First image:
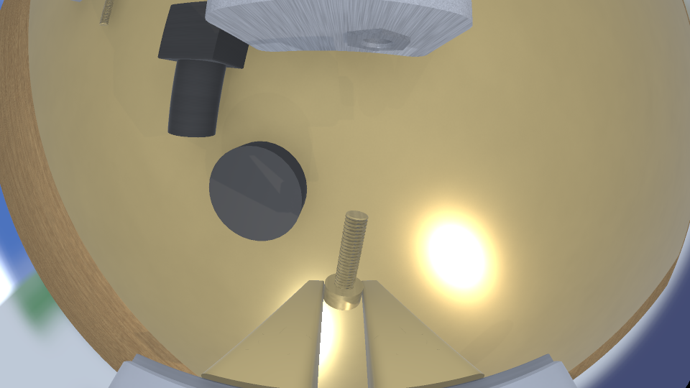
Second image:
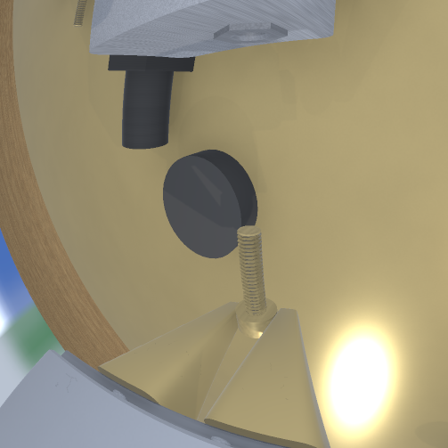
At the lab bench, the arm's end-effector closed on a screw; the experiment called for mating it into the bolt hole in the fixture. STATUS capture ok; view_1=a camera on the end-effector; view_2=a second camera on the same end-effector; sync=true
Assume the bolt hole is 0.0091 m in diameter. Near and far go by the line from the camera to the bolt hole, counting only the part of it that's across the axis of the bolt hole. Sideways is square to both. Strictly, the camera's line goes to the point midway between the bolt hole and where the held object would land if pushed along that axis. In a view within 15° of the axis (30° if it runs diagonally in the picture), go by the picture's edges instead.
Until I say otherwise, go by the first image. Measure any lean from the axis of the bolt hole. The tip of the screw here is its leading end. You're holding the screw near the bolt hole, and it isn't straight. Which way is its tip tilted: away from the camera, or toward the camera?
away

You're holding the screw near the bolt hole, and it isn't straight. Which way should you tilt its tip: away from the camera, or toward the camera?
toward

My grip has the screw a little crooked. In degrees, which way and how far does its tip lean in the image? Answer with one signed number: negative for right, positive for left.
-5°

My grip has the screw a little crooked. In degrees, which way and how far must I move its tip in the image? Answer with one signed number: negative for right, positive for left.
5°

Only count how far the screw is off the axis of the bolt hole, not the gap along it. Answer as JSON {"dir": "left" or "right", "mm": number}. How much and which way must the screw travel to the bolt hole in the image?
{"dir": "right", "mm": 3.1}

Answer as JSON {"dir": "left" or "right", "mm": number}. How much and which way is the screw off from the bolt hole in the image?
{"dir": "left", "mm": 3.1}

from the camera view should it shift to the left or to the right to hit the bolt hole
to the right

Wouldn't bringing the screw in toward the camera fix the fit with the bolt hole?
No

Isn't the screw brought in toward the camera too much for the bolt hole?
Yes
